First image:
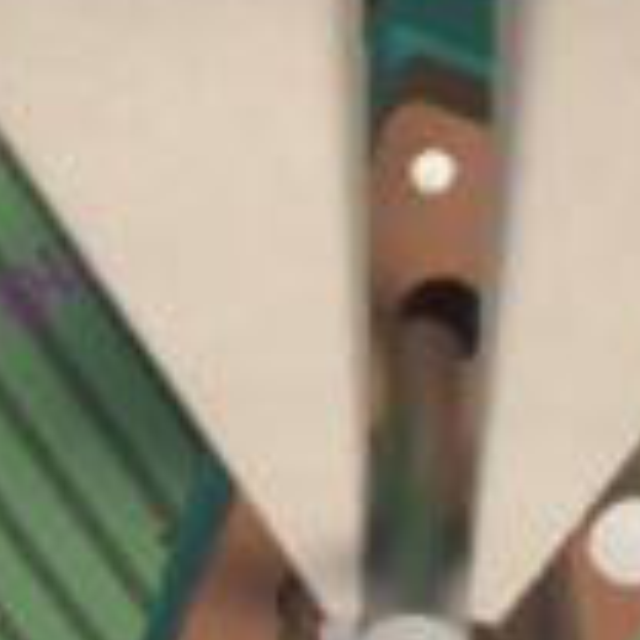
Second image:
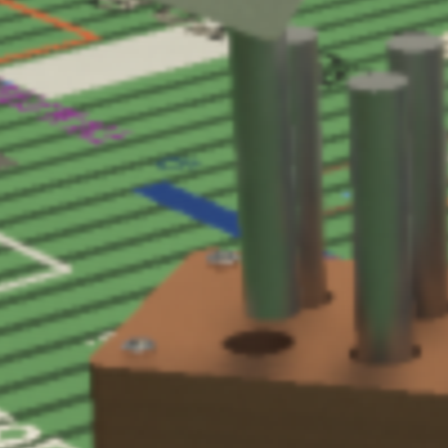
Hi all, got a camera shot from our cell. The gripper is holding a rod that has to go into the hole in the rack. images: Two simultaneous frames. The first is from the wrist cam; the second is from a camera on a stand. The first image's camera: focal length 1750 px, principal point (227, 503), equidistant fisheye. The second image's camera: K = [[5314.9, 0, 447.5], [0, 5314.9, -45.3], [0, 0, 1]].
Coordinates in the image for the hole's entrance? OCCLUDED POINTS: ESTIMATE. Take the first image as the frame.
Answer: (443, 321)
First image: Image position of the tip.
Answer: (422, 356)
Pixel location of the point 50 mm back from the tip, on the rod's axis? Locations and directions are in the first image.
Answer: (415, 591)
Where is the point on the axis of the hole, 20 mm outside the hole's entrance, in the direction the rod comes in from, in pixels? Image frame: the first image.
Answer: (443, 395)
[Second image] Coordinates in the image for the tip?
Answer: (273, 310)
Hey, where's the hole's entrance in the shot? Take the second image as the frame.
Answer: (258, 342)
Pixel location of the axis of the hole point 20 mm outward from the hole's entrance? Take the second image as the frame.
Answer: (252, 191)
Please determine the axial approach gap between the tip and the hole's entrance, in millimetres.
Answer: 5 mm
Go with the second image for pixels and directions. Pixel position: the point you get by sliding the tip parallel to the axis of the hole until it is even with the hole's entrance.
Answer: (274, 347)
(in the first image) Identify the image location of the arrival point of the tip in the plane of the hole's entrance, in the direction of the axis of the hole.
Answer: (423, 339)
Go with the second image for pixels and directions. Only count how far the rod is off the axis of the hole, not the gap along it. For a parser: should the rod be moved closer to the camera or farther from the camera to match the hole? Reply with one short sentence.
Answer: It should be moved farther from the camera.
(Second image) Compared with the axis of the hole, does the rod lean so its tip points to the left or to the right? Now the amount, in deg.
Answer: right, 1°
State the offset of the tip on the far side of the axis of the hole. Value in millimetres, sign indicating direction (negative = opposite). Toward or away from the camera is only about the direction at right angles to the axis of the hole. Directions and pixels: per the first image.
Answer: +2
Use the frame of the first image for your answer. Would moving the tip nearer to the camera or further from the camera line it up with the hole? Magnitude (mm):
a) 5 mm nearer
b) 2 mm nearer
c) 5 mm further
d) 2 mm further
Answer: b
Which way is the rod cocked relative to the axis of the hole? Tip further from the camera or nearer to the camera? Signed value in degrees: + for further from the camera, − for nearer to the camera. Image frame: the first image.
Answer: +1
